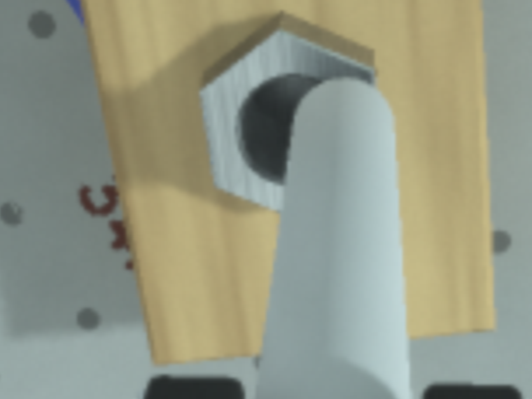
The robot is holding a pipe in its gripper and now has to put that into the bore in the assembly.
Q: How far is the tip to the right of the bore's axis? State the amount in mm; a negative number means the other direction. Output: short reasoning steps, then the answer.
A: Tip at [343, 130], bore at [292, 131]
Gap along the axis ≈ 2.7 mm
Pushed straight in, it lands at [343, 123]
Its miss has a component of 50.6 px to the right
Scale that way ≈ 6.89 px/mm
Offset = 50.6 / 6.89 = 7.3 mm
So: 7.3

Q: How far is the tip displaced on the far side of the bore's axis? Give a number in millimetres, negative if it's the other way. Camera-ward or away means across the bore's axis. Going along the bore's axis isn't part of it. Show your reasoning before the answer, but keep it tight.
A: Tip at [343, 130], bore at [292, 131]
Gap along the axis ≈ 2.7 mm
Pushed straight in, it lands at [343, 123]
Its miss has a component of 8.2 px nearer to the camera
Scale that way ≈ 6.75 px/mm
Offset = 8.2 / 6.75 = 1.2 mm
So: -1.2

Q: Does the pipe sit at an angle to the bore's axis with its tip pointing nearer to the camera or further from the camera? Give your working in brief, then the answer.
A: If it were straight, the pipe would be seen about 21° from end-on
It's seen about 15° from end-on
Its back end leans 21 - 15 = 6° nearer to the camera, so its tip points further from the camera
So: further

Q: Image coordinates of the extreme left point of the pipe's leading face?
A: [292, 129]

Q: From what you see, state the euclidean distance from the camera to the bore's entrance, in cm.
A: 23.6 cm

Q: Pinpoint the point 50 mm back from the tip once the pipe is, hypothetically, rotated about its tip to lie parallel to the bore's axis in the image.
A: [346, 290]
